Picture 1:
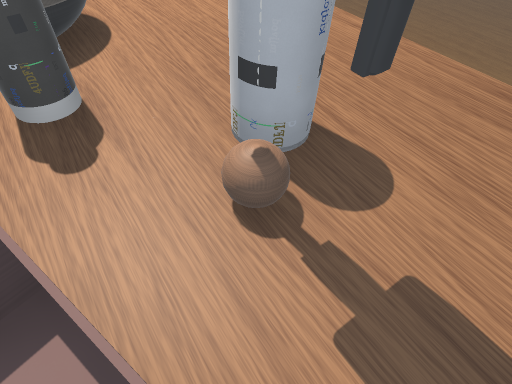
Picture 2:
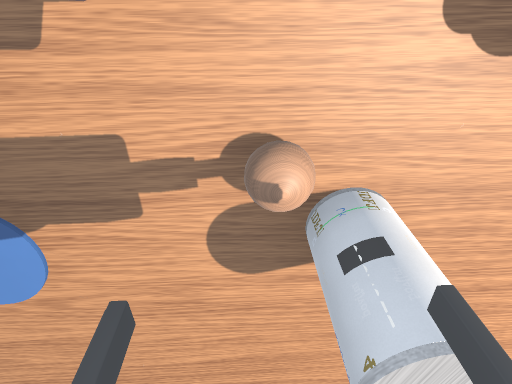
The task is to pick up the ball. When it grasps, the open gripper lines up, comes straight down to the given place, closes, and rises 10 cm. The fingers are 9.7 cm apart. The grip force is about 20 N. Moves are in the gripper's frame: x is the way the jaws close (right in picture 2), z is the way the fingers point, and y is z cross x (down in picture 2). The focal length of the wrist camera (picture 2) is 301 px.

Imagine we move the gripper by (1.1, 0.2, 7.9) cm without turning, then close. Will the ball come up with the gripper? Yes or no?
No

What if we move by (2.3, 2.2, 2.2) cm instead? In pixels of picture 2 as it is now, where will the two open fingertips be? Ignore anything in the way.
(215, 298) and (440, 287)

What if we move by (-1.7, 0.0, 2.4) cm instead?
(108, 261) and (355, 250)
